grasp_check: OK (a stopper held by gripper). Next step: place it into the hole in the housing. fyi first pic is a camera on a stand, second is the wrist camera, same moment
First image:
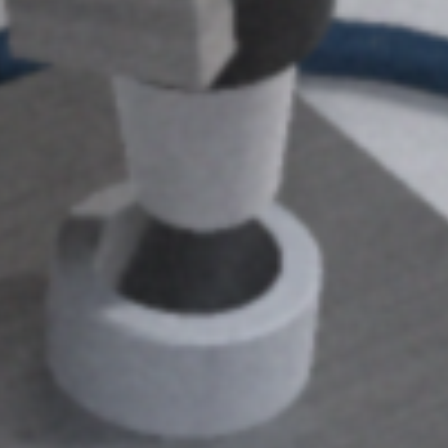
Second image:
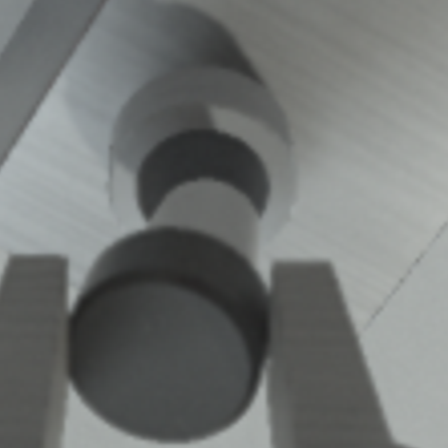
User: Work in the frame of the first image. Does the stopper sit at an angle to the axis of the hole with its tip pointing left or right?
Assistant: Right
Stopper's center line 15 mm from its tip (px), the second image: (182, 300)
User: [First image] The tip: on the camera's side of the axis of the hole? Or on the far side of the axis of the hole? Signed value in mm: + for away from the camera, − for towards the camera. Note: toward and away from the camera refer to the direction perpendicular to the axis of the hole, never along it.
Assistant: 0.3
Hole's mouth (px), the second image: (202, 189)
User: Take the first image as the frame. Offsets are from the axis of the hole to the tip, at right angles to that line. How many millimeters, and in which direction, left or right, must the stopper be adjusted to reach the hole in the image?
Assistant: 0.8 mm, left
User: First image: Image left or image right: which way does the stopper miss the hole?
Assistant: Image right
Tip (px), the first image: (205, 176)
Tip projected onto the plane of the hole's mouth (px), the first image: (198, 252)
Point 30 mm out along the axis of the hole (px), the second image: (205, 343)
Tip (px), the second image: (208, 227)
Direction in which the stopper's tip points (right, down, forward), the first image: [-0.04, 0.68, 0.73]
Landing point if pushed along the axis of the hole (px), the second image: (207, 195)
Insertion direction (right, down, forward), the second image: [0.02, -0.51, 0.86]
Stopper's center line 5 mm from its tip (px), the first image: (204, 127)
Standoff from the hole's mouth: 7.0 mm
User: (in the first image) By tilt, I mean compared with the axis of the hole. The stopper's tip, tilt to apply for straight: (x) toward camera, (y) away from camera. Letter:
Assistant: x
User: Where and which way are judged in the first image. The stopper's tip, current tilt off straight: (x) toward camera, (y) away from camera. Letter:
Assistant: y
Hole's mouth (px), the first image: (187, 254)
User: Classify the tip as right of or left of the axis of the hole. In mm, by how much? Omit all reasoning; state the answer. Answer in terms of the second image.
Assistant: 0.5 mm right
